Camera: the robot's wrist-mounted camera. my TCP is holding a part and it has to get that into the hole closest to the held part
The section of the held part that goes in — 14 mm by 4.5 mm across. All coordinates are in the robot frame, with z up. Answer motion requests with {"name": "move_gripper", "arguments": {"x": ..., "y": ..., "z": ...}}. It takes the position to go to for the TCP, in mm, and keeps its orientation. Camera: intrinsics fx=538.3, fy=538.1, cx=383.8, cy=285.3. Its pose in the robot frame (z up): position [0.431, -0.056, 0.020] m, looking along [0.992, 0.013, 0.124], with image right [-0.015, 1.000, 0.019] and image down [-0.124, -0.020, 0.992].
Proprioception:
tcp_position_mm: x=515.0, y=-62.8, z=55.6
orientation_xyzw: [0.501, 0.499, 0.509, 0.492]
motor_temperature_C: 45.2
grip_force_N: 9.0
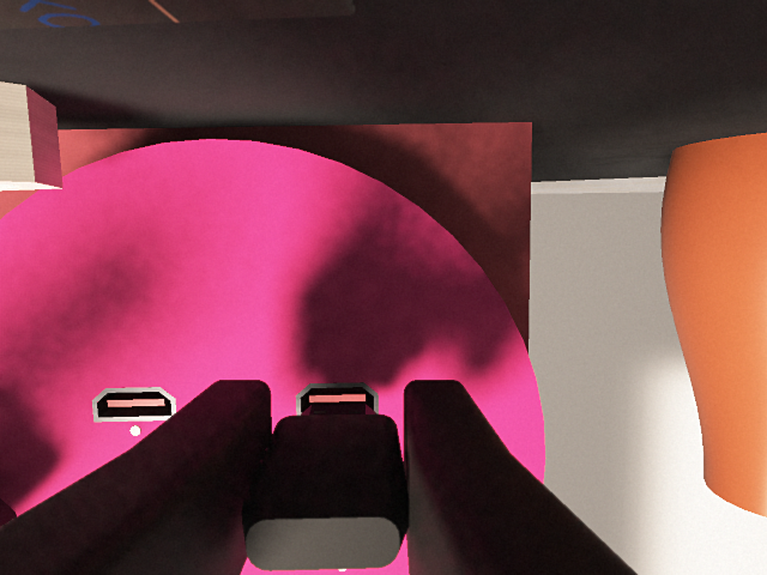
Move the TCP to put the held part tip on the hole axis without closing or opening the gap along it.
{"name": "move_gripper", "arguments": {"x": 515.0, "y": -63.6, "z": 54.9}}
